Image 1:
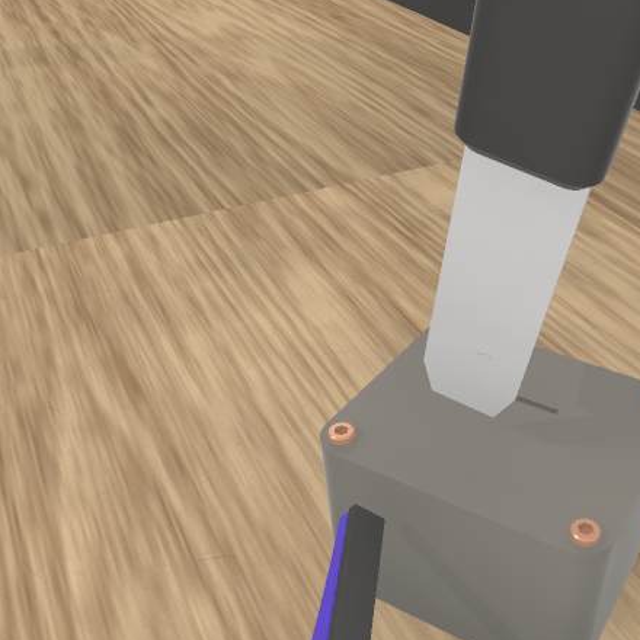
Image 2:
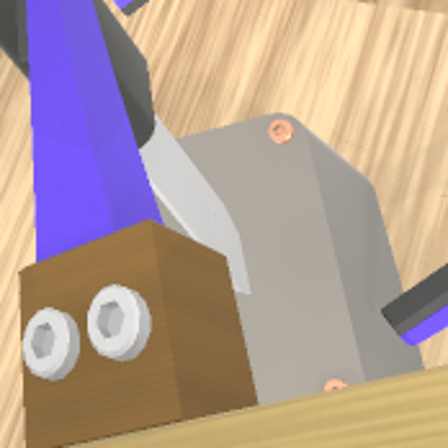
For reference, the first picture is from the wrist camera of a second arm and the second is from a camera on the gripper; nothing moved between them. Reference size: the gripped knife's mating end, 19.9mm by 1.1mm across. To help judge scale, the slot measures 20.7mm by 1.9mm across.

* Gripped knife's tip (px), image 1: [463, 402]
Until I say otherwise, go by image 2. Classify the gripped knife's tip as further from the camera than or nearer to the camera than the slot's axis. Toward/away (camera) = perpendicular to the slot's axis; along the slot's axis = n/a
Nearer
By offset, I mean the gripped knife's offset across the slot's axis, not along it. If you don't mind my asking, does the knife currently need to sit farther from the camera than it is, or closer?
farther
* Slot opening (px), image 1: [516, 396]
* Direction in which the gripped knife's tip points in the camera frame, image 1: [-0.17, 0.62, 0.77]
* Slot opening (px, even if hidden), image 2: [180, 277]
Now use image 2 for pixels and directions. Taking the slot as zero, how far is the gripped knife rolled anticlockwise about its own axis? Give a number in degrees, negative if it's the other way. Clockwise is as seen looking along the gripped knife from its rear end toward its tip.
6
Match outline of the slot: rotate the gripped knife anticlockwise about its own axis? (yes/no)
No
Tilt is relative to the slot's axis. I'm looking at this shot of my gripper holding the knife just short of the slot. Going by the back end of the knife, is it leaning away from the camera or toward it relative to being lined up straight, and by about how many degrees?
Away from the camera, 2°
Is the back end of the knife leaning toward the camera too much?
No
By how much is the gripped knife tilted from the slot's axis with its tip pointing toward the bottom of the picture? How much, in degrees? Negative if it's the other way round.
14
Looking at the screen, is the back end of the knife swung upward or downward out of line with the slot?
upward
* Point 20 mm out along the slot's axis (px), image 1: [523, 325]
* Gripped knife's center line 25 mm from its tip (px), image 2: [196, 204]
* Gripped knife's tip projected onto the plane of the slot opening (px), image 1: [461, 446]
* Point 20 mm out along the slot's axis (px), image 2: [137, 256]
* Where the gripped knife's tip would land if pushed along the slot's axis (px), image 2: [268, 277]
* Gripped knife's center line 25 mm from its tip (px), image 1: [486, 317]
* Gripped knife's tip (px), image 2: [243, 264]
